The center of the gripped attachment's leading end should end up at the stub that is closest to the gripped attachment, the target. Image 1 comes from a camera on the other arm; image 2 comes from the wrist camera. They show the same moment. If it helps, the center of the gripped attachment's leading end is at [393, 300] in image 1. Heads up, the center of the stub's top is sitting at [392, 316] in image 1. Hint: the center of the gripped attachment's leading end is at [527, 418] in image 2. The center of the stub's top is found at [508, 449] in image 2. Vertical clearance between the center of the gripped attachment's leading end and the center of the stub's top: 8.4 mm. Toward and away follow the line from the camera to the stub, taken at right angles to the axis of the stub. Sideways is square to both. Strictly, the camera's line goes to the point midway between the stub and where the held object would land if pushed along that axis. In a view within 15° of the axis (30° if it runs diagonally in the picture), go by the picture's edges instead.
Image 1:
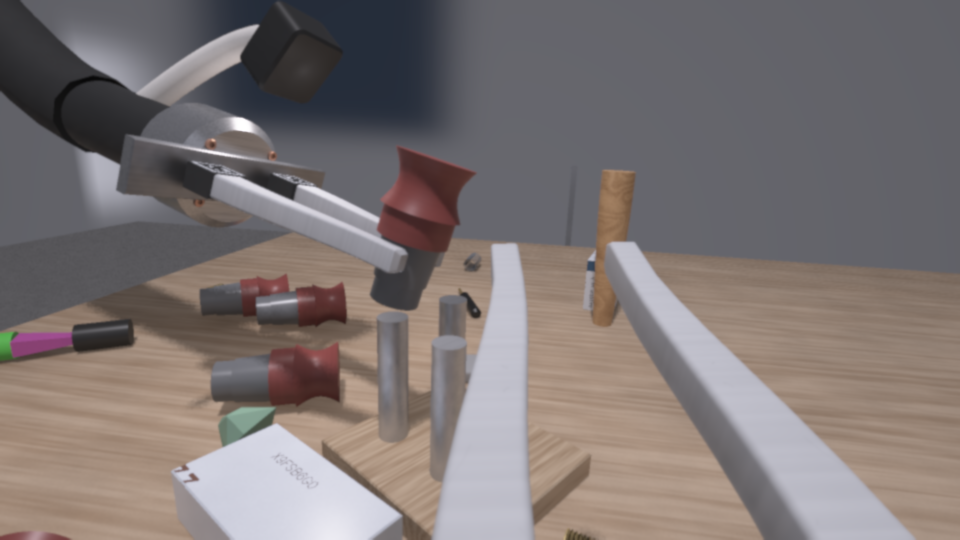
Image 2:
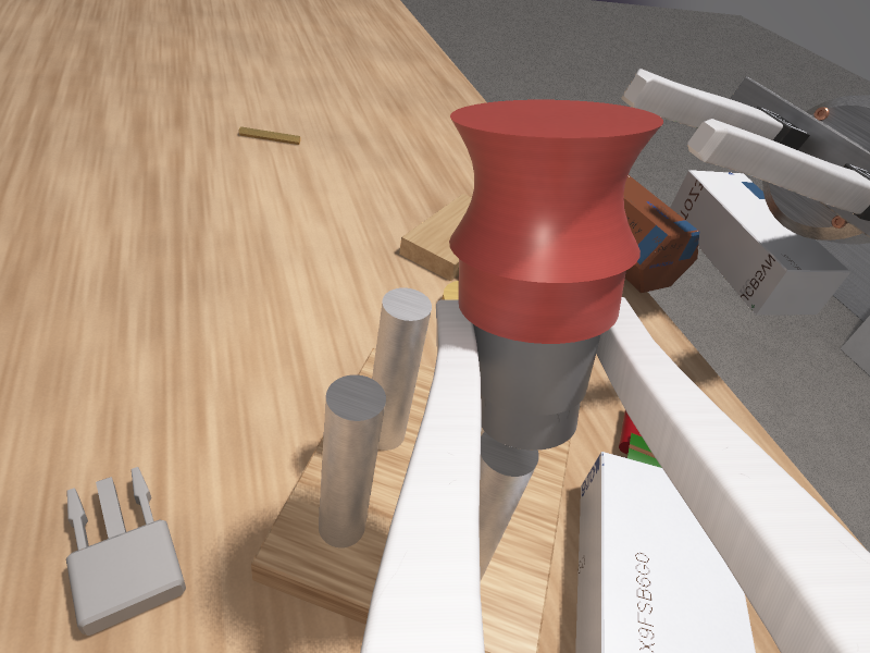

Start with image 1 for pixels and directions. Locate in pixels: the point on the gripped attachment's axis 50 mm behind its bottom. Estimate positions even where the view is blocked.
[428, 186]
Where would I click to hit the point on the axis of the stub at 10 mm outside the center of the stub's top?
[392, 294]
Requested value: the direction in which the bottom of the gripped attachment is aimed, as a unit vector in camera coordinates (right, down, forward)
[-0.32, 0.93, 0.20]
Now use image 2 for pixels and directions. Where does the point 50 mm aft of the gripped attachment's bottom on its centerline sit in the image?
[547, 184]
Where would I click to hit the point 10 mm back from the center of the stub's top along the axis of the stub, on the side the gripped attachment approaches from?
[520, 421]
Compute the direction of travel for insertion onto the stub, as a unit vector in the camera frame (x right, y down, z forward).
[-0.16, 0.73, 0.67]
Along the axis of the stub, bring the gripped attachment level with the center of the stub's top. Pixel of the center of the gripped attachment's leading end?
[516, 442]
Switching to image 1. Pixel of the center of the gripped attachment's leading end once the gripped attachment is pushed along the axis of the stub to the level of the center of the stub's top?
[394, 319]
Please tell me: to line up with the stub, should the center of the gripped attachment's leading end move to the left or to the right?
Left
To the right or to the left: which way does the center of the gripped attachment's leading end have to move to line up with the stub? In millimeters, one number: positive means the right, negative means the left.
-1
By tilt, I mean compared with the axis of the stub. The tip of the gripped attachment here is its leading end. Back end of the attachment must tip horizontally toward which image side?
Left
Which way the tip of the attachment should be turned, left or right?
It should be turned to the right.
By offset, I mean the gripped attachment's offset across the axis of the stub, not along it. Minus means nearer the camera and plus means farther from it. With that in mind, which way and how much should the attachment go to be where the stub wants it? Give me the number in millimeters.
+3 mm
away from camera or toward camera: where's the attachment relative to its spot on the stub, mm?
toward camera, 3 mm
